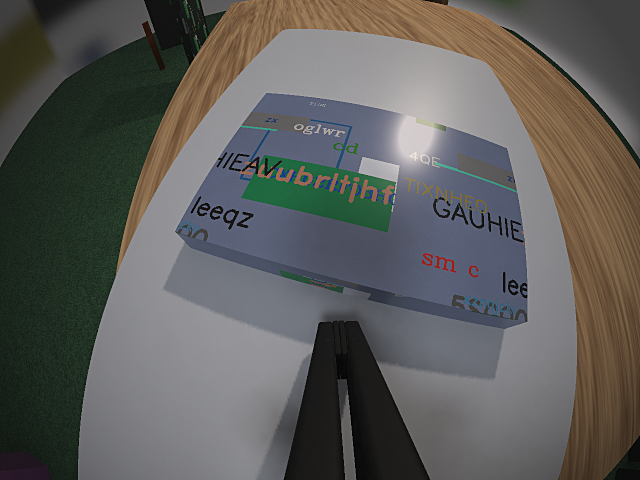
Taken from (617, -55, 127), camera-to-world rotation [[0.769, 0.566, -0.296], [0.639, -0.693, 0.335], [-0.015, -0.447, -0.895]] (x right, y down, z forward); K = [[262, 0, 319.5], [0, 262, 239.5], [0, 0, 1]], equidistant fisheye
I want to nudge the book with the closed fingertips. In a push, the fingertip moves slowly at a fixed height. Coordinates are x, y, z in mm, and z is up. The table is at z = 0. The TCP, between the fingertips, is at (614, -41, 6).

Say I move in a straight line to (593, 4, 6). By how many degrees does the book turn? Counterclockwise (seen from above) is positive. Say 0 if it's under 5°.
0
